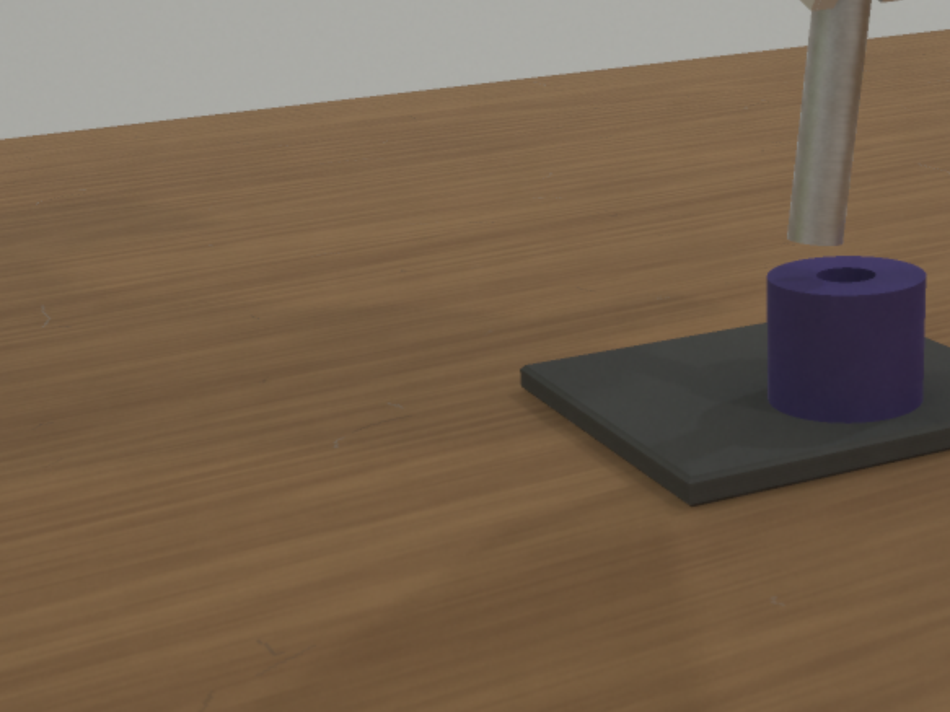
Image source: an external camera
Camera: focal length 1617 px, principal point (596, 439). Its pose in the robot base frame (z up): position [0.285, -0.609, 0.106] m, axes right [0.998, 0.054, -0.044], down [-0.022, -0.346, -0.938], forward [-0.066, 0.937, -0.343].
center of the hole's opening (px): (846, 274)
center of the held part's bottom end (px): (814, 240)
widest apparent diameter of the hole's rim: 60 px
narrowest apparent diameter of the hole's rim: 15 px
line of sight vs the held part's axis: 81.0°
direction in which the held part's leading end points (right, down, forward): [-0.07, 0.96, 0.29]
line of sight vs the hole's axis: 75.5°
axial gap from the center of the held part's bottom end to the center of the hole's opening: 4.9 mm
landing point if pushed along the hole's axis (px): (814, 278)
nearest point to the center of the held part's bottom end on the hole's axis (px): (846, 237)
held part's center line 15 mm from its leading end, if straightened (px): (815, 121)
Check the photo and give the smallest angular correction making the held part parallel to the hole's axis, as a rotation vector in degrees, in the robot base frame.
[4, -7, 0]
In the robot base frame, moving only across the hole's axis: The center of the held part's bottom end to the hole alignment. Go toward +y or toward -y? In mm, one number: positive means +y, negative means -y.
1.5
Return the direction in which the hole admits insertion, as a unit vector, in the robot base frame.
[0.00, 0.00, -1.00]
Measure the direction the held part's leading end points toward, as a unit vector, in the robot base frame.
[-0.11, -0.07, -0.99]
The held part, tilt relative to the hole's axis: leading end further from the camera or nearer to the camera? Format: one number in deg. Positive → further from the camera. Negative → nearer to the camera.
-4.3
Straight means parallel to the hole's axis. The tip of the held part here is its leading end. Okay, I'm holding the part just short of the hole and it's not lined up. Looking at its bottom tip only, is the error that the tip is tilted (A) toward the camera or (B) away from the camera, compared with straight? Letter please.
A
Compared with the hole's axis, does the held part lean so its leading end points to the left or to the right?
left
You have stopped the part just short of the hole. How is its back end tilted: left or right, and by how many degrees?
Right, 6.2°
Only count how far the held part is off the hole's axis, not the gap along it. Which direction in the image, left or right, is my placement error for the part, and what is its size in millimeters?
Left, 4.0 mm
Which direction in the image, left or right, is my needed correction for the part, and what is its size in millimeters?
Right, 4.0 mm
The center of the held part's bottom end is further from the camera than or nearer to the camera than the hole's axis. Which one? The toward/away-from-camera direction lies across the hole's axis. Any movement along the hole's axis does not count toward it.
nearer
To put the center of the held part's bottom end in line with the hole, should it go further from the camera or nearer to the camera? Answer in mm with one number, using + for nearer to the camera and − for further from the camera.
-1.8
